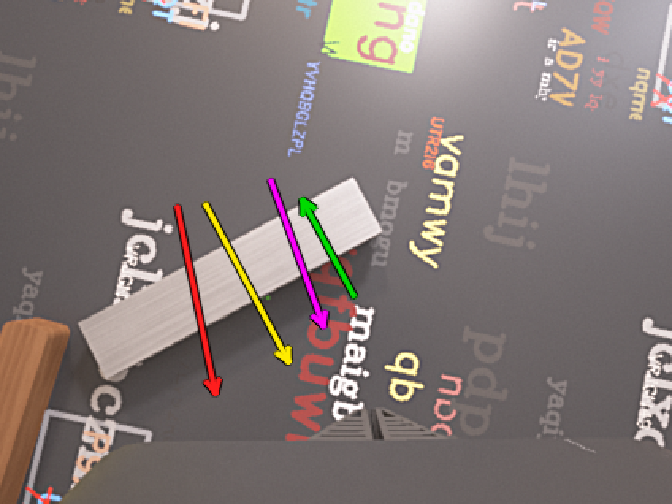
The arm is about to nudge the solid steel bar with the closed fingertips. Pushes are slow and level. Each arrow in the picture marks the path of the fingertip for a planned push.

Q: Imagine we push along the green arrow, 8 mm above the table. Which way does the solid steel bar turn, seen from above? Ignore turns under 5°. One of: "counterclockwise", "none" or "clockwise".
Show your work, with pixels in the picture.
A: The push goes from [354, 296] to [302, 199].
In the picture, it goes mostly up.
The center of mass is at [236, 276].
The push's line passes right of the center of mass.
Pushing up, right of the center of mass, turns it counterclockwise.
Answer: counterclockwise
